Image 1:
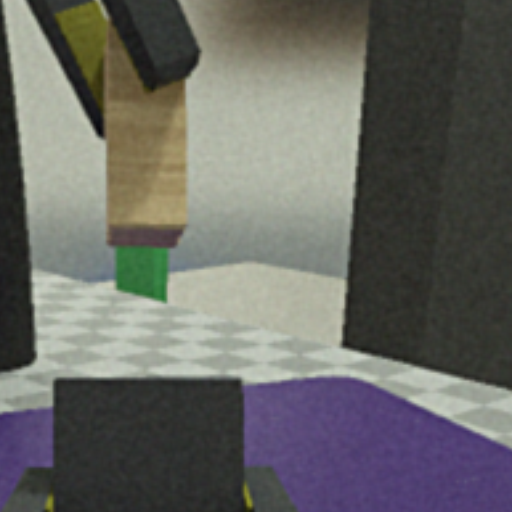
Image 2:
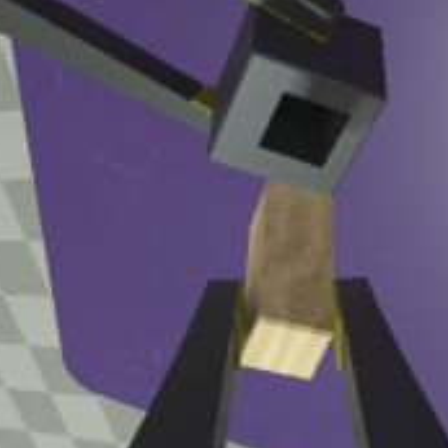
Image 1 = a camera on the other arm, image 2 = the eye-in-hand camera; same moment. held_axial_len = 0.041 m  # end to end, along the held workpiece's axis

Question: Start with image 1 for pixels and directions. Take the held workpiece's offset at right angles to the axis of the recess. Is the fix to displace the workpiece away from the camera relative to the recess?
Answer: Yes
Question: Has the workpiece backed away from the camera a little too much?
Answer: No
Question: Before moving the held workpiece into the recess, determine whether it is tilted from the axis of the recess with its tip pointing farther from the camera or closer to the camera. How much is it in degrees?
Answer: 0°
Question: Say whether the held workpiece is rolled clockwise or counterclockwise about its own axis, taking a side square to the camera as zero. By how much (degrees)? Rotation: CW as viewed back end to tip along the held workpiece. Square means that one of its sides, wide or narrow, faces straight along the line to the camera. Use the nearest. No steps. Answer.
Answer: 5° counterclockwise
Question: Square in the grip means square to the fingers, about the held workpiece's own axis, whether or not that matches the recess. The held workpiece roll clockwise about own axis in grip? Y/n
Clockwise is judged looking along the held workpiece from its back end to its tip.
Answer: yes
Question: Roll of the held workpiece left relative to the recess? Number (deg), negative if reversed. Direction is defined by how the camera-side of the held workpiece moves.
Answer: -5
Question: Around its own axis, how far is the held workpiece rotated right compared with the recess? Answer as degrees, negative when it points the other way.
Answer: 5
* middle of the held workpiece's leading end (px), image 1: (145, 238)
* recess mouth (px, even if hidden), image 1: (143, 388)
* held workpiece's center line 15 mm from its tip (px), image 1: (144, 161)
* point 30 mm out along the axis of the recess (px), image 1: (141, 236)
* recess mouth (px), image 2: (303, 131)
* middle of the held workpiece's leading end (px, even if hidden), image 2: (290, 209)
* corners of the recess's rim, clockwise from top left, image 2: (283, 91), (351, 115), (322, 168), (257, 146)
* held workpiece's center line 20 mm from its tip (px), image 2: (288, 274)
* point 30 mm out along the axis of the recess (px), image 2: (301, 213)
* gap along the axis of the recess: 29 mm
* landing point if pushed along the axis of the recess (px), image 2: (293, 130)
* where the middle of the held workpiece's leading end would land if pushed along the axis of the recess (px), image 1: (146, 387)
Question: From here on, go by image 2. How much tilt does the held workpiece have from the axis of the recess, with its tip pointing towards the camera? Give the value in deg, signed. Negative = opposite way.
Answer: 0
